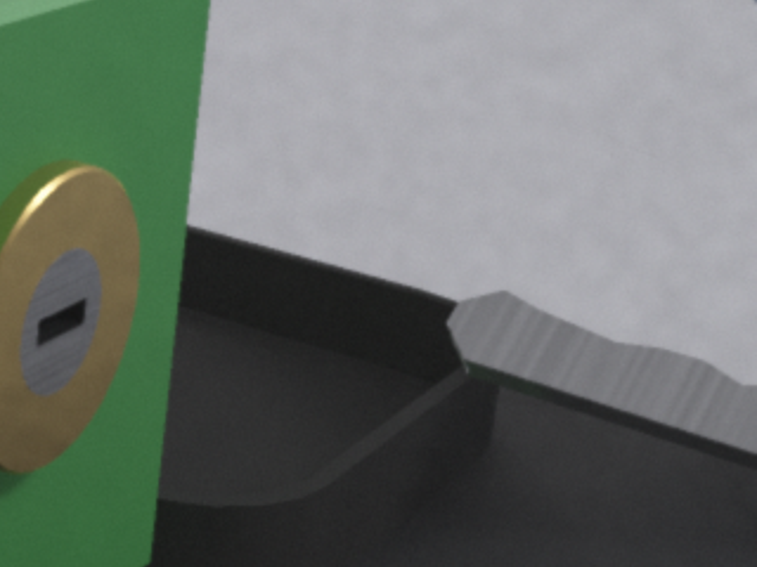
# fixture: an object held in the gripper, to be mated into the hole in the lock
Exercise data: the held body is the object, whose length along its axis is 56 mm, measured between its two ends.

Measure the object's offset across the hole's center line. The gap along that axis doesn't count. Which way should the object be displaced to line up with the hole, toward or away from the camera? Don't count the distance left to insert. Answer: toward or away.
toward
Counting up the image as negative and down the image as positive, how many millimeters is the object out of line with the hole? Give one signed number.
-10.4 mm
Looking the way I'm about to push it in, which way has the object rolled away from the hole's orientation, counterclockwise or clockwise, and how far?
Counterclockwise, 36.4°.
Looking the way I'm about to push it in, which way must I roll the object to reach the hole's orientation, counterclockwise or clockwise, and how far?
Clockwise, 36.4°.
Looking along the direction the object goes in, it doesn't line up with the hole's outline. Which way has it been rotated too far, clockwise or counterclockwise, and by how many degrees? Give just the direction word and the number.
counterclockwise 36.4
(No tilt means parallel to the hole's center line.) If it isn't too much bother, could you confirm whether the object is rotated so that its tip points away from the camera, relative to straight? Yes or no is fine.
Yes
